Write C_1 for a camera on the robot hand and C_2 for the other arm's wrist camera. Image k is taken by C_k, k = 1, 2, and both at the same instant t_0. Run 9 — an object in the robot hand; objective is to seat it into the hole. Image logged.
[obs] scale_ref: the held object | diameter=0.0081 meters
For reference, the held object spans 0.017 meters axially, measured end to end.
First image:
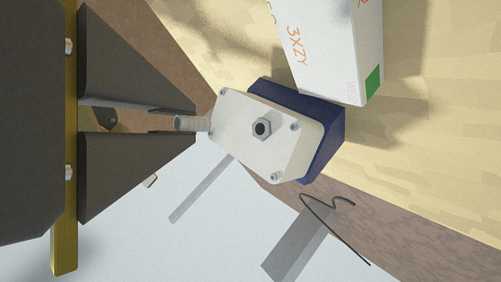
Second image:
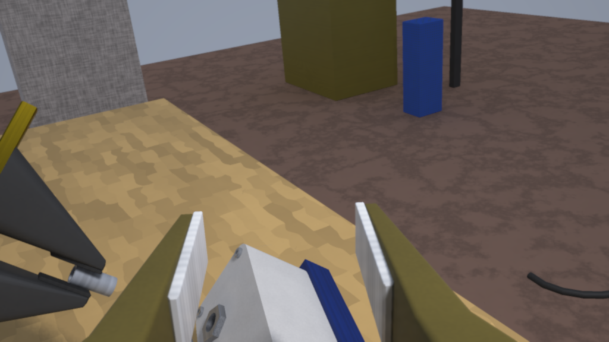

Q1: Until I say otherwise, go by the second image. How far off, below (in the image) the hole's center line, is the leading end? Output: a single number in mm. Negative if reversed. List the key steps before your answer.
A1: Leading end at [112, 287], hole at [210, 322]
Gap along the axis ≈ 44.9 mm
Pushed straight in, it lands at [210, 322]
Its miss has a component of 0.6 px down in the image
Scale that way ≈ 2.41 px/mm
Offset = 0.6 / 2.41 = 0.2 mm
So: 0.2
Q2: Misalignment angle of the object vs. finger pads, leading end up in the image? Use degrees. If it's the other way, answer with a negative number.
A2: 1
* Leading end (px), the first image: [206, 124]
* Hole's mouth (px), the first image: [259, 129]
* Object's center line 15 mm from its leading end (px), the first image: [180, 122]
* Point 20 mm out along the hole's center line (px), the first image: [239, 127]
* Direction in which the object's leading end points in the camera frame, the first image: [0.71, 0.01, 0.70]
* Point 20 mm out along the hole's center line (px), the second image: [168, 307]
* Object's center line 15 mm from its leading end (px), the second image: [76, 274]
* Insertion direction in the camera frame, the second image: [0.81, 0.43, 0.39]
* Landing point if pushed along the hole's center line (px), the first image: [259, 128]
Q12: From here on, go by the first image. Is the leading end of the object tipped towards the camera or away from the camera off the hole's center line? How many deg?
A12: Towards, 4 degrees
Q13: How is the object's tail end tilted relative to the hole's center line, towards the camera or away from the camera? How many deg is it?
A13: Away, 4 degrees
